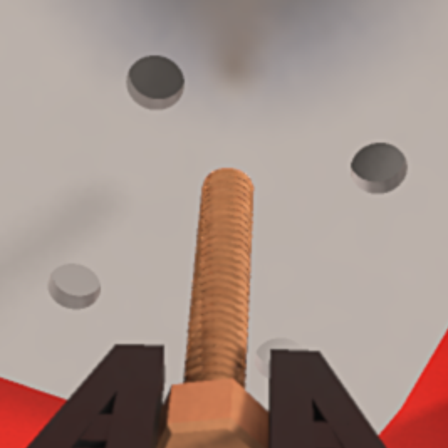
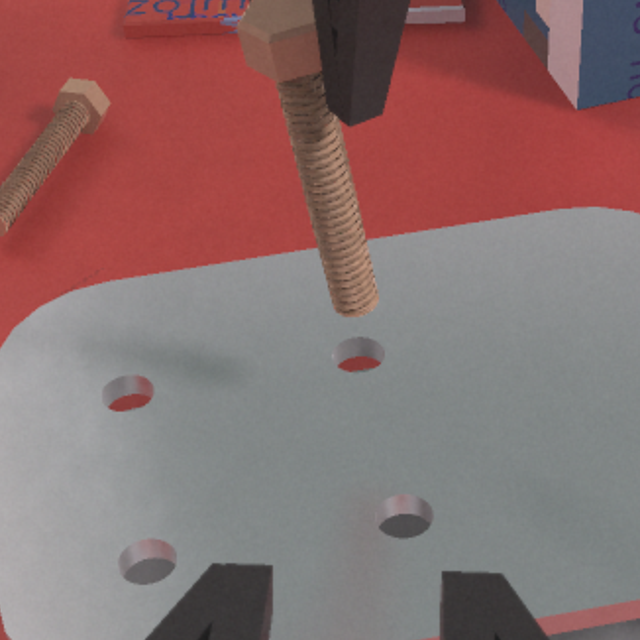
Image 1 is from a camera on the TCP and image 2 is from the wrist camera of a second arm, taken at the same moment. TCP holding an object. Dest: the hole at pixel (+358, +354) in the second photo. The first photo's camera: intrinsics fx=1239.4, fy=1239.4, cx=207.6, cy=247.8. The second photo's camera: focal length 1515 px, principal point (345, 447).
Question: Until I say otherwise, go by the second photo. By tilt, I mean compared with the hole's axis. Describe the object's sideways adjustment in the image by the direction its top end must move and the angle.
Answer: Right, 7°

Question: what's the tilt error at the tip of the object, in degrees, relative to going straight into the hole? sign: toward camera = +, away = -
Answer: -3°

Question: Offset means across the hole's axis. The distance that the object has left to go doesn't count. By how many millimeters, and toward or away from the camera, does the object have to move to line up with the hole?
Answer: 10.9 mm away from the camera.
